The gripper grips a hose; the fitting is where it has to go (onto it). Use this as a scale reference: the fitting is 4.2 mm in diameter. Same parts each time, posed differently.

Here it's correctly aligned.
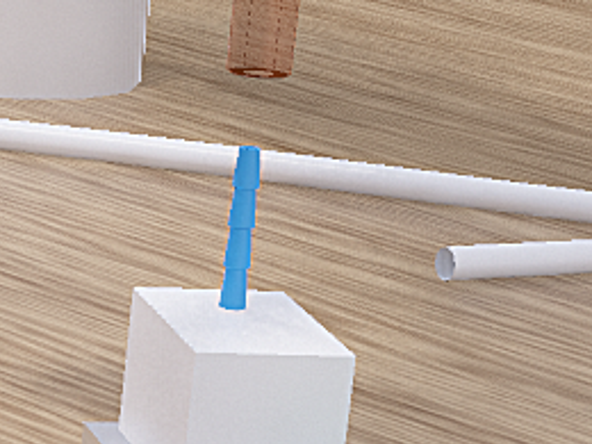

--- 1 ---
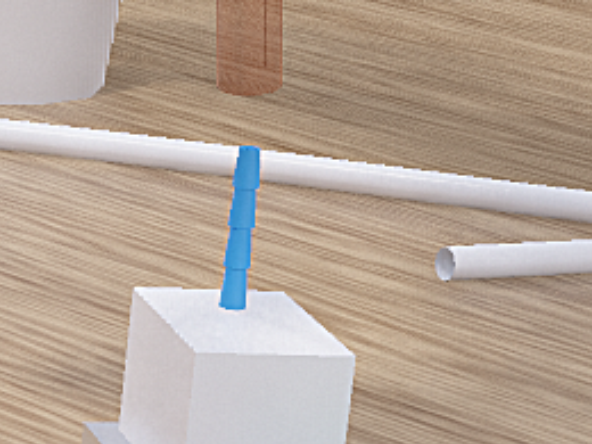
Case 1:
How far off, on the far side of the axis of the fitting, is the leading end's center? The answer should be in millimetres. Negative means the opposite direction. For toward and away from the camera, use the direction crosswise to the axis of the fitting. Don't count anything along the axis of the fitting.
0.7
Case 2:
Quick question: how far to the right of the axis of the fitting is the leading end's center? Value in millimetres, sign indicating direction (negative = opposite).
-1.1
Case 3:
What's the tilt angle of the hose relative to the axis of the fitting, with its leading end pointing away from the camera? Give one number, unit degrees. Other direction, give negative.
9

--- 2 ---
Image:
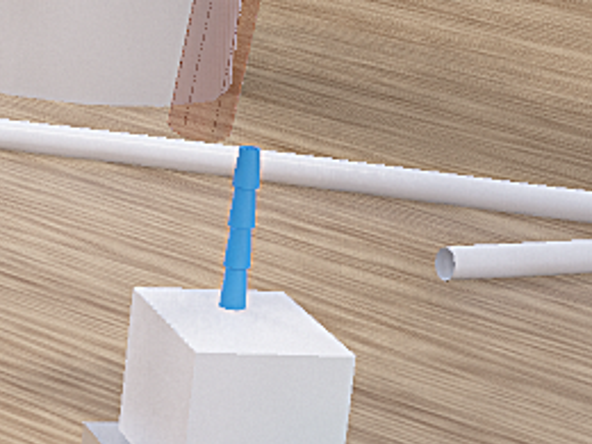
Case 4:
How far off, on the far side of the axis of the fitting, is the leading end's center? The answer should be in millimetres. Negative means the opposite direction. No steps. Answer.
5.0
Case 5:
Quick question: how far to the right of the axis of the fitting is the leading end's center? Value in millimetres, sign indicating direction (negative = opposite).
-8.0
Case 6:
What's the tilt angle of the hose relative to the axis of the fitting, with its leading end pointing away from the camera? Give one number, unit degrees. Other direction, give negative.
12

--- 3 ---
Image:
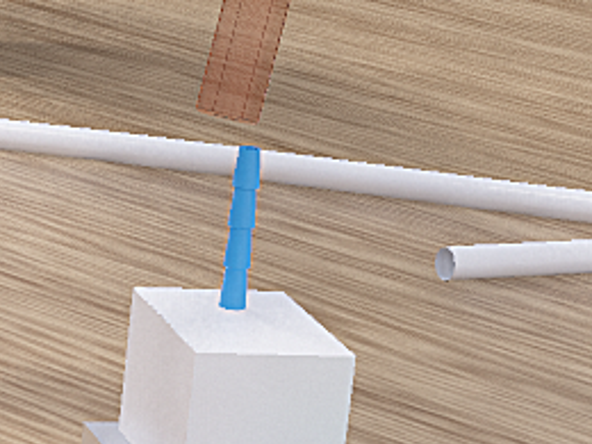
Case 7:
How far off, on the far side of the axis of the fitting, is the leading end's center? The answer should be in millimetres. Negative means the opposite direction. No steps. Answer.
2.5
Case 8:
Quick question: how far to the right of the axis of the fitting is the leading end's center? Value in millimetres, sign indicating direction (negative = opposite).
-4.0
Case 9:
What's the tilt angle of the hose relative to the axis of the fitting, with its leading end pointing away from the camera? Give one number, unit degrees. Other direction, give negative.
-14

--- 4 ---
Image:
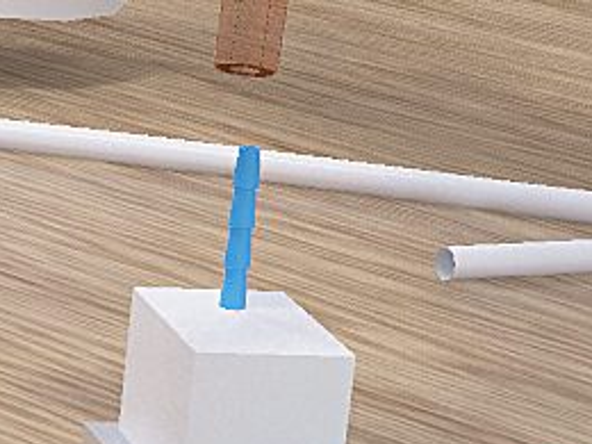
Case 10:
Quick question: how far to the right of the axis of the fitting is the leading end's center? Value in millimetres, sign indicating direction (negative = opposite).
-2.0
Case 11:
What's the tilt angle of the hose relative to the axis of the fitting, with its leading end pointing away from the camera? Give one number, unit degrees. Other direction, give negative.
1

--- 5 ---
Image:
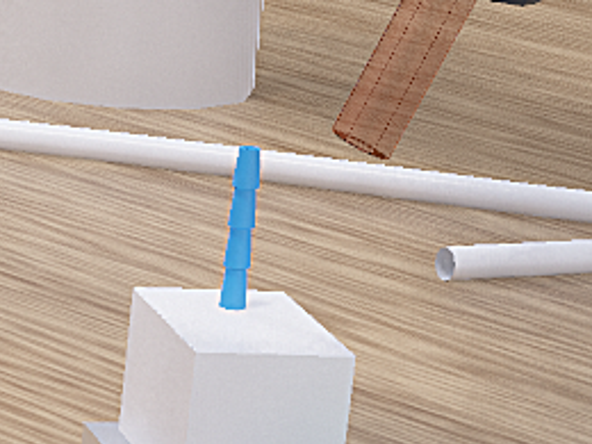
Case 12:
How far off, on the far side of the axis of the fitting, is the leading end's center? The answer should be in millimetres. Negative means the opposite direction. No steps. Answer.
-0.7
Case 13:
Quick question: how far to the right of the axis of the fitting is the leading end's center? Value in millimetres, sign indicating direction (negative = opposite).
16.3
